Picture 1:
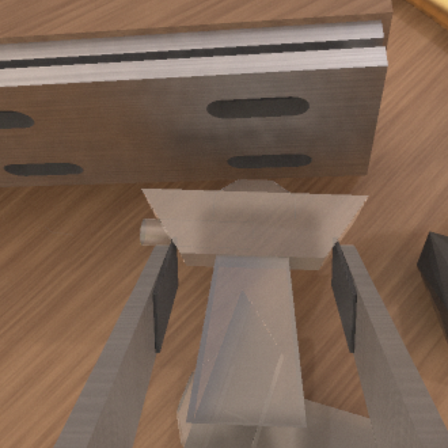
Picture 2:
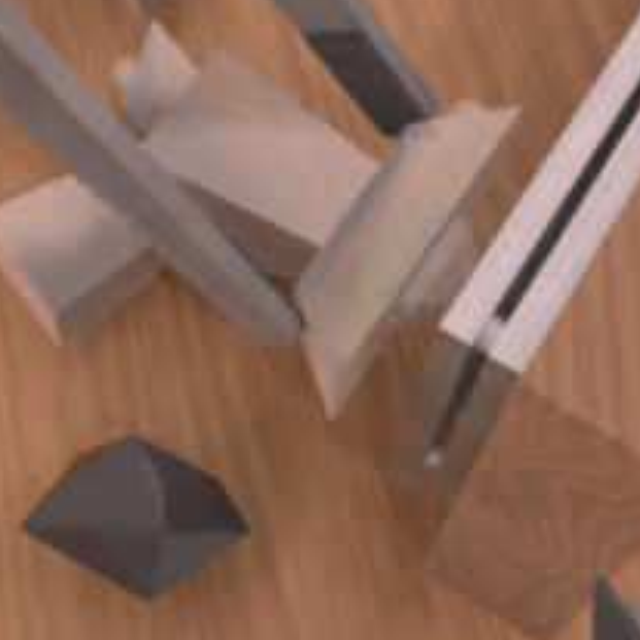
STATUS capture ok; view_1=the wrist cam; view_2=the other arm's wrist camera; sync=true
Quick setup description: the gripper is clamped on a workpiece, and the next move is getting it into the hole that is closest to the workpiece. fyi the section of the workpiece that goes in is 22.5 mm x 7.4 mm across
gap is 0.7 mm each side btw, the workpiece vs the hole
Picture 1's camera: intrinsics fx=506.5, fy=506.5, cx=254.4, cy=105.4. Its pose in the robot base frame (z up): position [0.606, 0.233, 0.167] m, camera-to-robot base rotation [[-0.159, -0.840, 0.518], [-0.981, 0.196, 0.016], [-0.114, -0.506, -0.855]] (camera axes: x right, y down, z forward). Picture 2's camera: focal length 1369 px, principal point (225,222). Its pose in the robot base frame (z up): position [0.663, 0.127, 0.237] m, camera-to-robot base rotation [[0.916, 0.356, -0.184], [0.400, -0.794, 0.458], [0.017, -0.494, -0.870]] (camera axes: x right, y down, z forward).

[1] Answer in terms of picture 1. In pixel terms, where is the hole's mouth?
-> (269,161)
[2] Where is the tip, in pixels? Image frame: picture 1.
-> (255,182)
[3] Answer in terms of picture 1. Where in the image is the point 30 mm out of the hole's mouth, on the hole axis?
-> (269,271)
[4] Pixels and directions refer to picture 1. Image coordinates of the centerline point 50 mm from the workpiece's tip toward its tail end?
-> (248,386)
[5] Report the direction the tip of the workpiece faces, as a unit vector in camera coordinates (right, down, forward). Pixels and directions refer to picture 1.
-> [0.03, -0.86, 0.51]
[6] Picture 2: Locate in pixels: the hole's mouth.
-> (480,313)
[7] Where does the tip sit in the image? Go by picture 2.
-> (463,286)
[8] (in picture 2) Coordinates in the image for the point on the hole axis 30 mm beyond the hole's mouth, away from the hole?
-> (323,223)
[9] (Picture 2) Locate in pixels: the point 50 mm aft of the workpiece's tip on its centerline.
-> (216,140)
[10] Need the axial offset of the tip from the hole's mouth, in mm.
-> 5.0 mm
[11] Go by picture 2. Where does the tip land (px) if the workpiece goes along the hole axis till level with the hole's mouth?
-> (489,301)
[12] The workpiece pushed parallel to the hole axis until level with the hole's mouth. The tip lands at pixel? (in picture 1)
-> (255,165)
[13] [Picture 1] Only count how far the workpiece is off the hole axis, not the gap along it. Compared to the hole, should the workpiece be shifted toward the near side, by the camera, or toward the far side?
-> Toward the near side, 3.1 mm.
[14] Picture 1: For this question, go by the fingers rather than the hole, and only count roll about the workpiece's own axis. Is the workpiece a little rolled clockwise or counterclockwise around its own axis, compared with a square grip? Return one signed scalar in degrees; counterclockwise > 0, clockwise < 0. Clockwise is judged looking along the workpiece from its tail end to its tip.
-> 0.0
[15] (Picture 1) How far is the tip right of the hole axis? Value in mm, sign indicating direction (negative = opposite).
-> -3.9
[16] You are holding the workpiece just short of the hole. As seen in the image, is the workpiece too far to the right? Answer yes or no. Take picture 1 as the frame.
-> No
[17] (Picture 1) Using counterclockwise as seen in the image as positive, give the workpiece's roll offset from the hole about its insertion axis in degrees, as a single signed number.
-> -6.6
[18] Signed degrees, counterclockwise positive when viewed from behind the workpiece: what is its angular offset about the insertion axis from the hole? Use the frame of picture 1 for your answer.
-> -6.6
